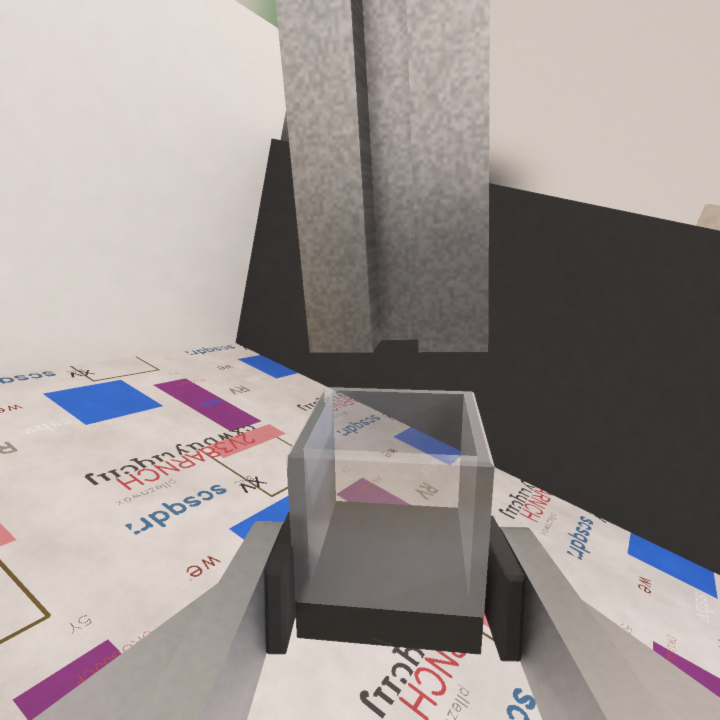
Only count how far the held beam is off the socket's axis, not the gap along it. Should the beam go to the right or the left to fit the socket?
It should go to the left.

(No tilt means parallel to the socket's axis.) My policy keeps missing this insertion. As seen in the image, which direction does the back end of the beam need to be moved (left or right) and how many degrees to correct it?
Right, 3 degrees
